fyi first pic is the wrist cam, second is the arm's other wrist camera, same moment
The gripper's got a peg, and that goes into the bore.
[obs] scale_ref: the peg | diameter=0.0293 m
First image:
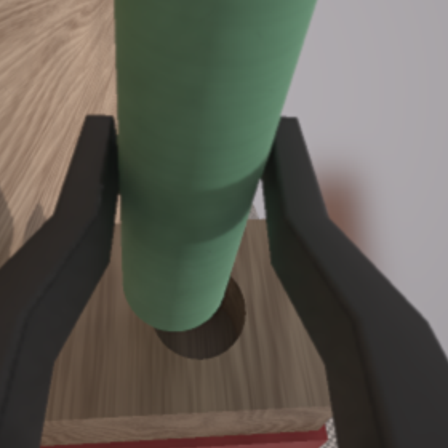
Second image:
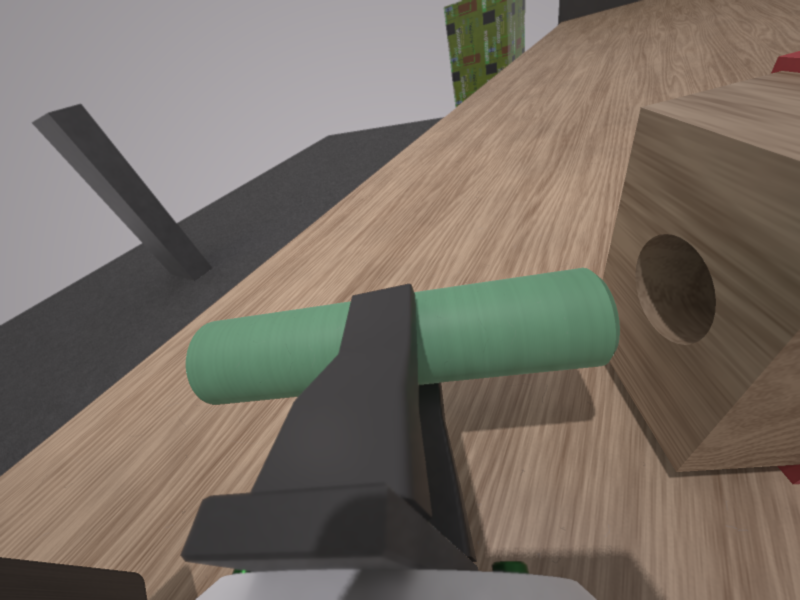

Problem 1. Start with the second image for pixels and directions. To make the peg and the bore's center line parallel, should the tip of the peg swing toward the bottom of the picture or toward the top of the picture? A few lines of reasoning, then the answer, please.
Tip at [595, 315]
50 mm back along its center line: [427, 336]
If it were straight, that would be at [429, 340]
The difference has a component of 4.6 px toward the top of the picture
At about 3.12 px/mm, that's 4.6 / 3.12 = 1.5 mm
Its rear end leans asin(1.5 / 50) = 2° that way, so its tip points toward the bottom of the picture
=> up

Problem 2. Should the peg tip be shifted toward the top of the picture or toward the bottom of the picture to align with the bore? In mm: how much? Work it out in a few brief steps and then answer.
Tip at [595, 315], bore at [668, 289]
Gap along the axis ≈ 16.4 mm
Pushed straight in, it lands at [657, 306]
Its miss has a component of 14.9 px toward the bottom of the picture
Scale that way ≈ 3.66 px/mm
Offset = 14.9 / 3.66 = 4.1 mm
=> up, 4.1 mm

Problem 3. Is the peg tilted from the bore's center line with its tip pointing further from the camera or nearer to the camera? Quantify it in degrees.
further, 2°

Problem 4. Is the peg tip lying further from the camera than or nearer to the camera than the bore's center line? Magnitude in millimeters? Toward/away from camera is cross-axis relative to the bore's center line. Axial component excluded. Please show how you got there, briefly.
The second image: tip at [595, 315], bore at [668, 289]
The first image: tip at [173, 280], bore at [198, 307]
Let g be the gap along the axis, d the offset away from the second image's camera, and s the offset downward in the second image
s ≈ 4.1 mm
In the second image it looks 17.5 mm out along the axis: 0.86 g + 0.51 d - 0.01 s = 17.5
In the first image it looks -7.9 mm across the axis (right is positive): -0.85 d - 0.53 s = -7.9
Solving: g = 16.4 mm, d = 6.7 mm
=> further, 6.7 mm
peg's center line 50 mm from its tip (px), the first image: [187, 179]
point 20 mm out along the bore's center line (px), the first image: [201, 279]
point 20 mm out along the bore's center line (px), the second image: [588, 302]
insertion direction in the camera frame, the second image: [0.97, -0.17, -0.18]
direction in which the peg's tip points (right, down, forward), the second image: [0.98, -0.14, -0.15]
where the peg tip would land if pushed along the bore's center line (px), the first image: [173, 303]
